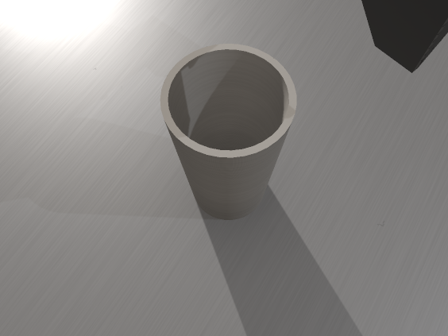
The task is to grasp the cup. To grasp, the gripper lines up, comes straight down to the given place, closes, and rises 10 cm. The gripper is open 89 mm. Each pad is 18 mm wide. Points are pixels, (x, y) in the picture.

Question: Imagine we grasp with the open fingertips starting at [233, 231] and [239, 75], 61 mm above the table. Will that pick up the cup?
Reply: Yes.
